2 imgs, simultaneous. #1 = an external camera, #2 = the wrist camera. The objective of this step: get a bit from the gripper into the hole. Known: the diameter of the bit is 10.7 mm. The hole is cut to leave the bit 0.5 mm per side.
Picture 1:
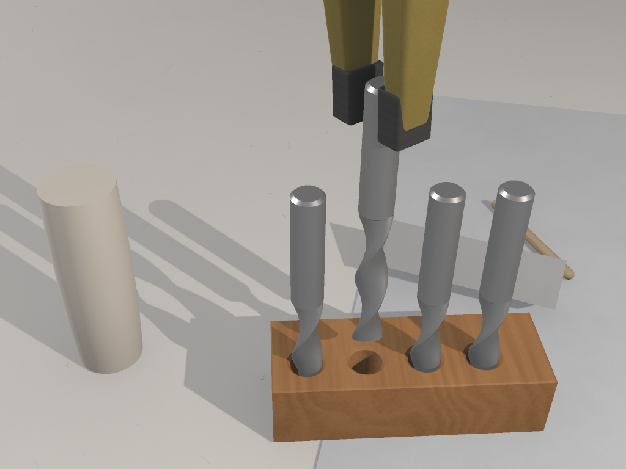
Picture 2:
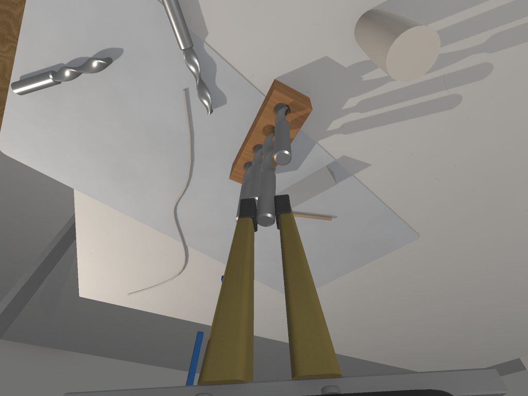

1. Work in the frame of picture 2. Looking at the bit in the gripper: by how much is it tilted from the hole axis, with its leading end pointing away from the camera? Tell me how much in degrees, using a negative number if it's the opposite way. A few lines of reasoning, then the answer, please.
If it were straight, the bit would be seen about 28° from end-on
It's seen about 28° from end-on
Its back end leans 28 - 28 = 0°
Answer: 0
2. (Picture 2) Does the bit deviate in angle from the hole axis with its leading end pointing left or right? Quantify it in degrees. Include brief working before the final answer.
Leading end at (269, 138)
50 mm back along its center line: (267, 174)
If it were straight, that would be at (267, 174)
The difference has a component of 0.0 px right
At about 1.49 px/mm, that's 0.0 / 1.49 = 0.0 mm
Its back end leans asin(0.0 / 50) = 0° that way
Answer: 0°
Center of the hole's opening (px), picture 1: (366, 359)
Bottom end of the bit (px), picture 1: (367, 336)
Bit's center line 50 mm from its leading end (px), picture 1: (375, 216)
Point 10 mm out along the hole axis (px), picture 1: (367, 339)
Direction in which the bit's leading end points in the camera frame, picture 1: [-0.01, 0.80, 0.61]
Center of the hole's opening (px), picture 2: (270, 132)
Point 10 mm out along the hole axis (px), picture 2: (269, 137)
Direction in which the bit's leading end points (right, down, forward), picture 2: [0.04, -0.66, 0.75]
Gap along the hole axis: 11.4 mm
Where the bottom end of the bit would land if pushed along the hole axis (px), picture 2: (270, 131)
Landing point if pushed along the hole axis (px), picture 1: (365, 360)
